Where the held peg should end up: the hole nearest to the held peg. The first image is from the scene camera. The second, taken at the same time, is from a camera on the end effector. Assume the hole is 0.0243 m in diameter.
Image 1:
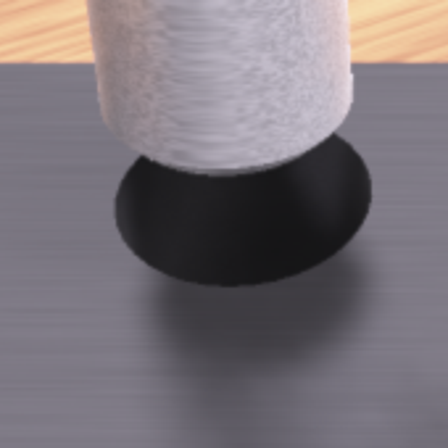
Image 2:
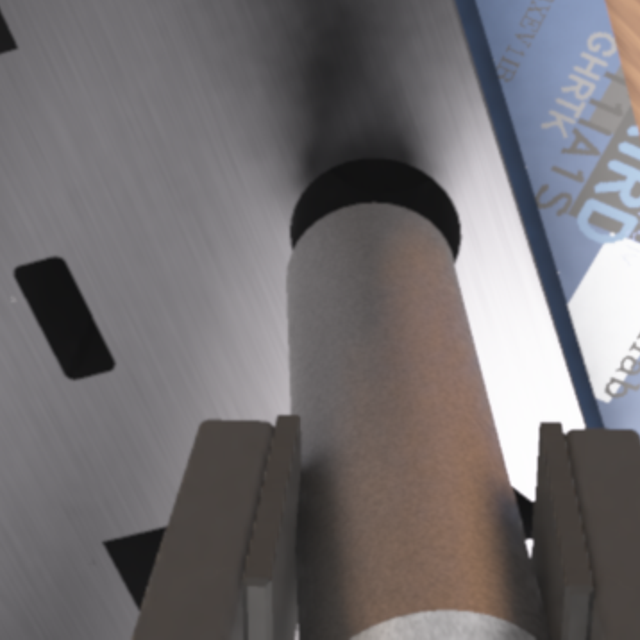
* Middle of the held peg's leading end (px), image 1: [228, 115]
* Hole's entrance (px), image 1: [243, 197]
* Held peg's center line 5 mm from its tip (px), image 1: [223, 67]
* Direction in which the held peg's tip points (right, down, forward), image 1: [-0.01, 0.69, 0.72]
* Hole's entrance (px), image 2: [375, 235]
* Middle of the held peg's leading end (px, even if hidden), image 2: [369, 271]
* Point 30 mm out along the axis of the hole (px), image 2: [366, 353]
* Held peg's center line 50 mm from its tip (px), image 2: [405, 516]
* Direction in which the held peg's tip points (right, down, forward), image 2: [-0.10, -0.46, 0.88]
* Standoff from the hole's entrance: 9.9 mm
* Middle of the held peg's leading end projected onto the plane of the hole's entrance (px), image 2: [372, 236]
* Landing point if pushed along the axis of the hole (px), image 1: [241, 200]

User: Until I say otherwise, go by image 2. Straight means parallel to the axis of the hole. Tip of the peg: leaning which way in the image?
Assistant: Left

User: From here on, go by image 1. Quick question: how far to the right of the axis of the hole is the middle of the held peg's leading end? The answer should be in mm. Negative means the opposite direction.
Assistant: -0.2
